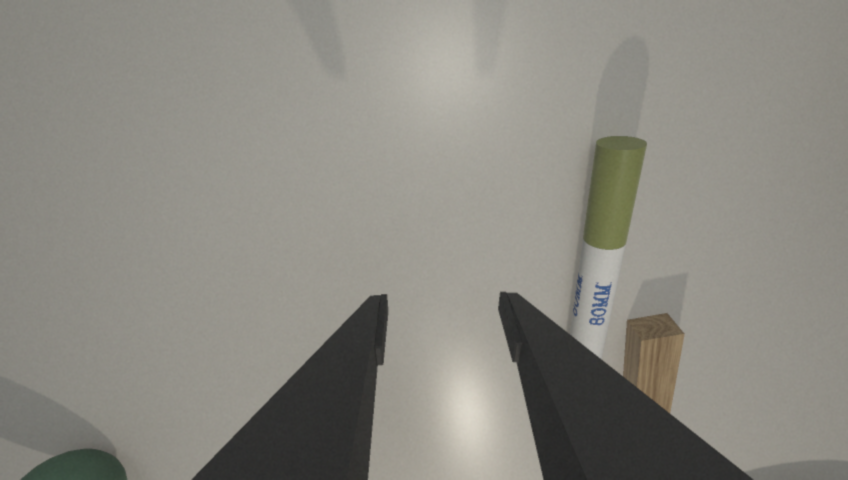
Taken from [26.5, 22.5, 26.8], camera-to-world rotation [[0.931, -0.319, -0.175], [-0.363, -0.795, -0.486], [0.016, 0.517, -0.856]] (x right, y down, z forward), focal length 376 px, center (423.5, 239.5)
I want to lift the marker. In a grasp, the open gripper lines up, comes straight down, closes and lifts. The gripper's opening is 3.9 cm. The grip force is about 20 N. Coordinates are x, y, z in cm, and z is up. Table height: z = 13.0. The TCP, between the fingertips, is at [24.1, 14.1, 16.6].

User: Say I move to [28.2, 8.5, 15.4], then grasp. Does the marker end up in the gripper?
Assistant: No

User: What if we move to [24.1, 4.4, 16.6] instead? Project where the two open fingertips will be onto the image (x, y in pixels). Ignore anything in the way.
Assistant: [470, 446] and [552, 444]

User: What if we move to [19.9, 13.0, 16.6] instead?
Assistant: [299, 354] and [400, 352]
